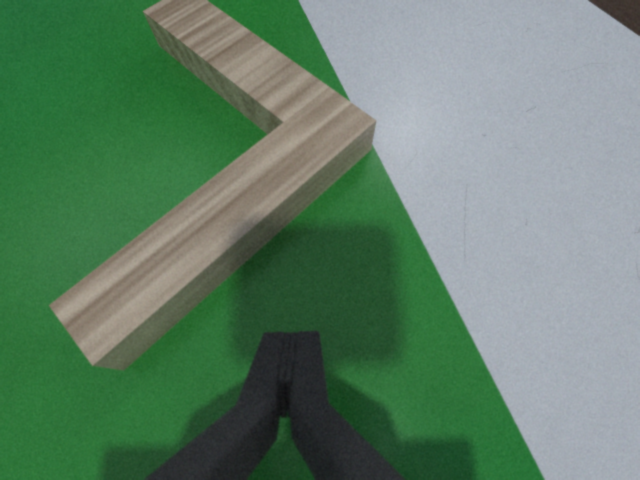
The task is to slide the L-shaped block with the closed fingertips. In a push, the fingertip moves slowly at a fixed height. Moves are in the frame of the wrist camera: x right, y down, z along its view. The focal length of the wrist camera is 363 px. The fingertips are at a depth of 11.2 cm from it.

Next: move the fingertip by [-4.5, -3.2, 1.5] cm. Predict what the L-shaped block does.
It slides, and turns clockwise by about 15° (seen from above).
